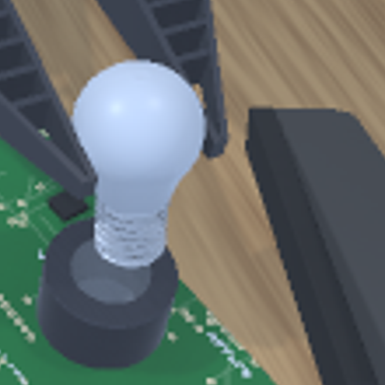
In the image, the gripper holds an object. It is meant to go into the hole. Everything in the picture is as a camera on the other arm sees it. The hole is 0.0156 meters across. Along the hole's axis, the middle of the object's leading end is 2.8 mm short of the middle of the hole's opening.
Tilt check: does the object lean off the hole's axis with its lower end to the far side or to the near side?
Near side

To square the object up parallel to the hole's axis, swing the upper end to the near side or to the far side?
Near side

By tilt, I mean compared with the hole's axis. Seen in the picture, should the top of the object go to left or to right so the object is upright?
right

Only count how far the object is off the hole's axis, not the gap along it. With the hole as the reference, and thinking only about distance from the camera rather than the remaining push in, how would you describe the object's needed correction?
Closer to the camera

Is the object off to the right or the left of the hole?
It's off to the right.

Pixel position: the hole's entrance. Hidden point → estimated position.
[111, 269]

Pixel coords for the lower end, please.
[129, 243]

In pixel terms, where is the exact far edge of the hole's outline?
[118, 238]

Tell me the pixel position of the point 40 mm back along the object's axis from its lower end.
[141, 79]

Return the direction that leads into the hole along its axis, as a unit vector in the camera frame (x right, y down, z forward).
[-0.07, 0.68, 0.73]

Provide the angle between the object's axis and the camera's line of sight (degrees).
46°

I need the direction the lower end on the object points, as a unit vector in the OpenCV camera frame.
[0.01, 0.79, 0.61]

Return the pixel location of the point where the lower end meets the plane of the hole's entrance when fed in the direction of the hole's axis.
[127, 252]

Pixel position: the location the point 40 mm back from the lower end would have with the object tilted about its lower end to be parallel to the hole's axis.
[162, 104]

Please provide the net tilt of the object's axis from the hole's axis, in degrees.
10°
